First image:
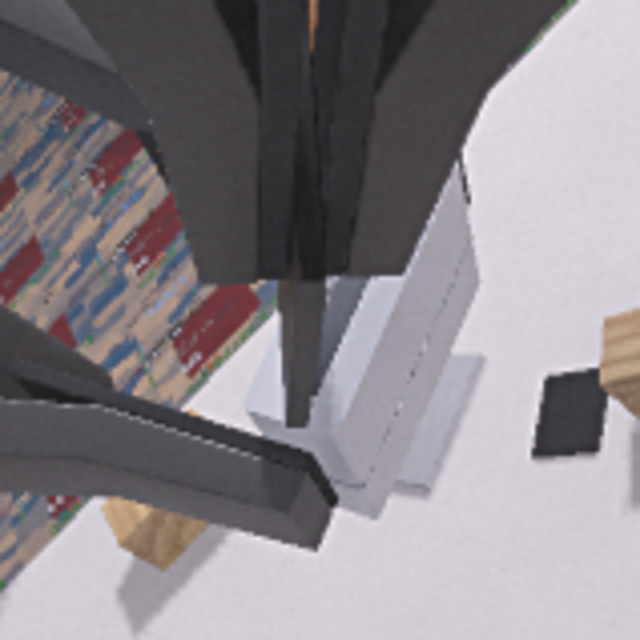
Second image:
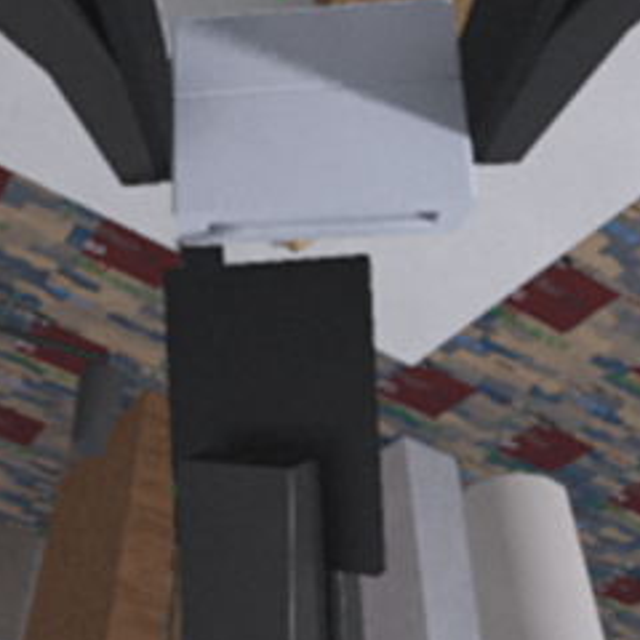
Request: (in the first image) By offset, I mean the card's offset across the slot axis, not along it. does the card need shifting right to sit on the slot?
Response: yes
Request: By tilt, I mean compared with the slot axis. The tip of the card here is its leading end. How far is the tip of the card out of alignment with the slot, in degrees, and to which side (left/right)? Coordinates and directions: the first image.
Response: 12 degrees, left
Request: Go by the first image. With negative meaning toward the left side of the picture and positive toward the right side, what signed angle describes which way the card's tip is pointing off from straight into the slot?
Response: -12°
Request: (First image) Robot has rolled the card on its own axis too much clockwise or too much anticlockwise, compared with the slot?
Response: anticlockwise
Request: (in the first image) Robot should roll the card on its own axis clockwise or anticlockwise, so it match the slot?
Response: clockwise
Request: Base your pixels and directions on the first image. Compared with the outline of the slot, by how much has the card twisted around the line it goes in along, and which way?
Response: Anticlockwise, 26°.
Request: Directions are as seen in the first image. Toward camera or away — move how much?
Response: 3.2 mm away from the camera.
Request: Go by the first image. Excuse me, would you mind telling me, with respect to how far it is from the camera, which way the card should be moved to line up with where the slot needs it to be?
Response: Farther from the camera
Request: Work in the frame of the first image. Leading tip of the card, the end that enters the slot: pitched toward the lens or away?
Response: Away
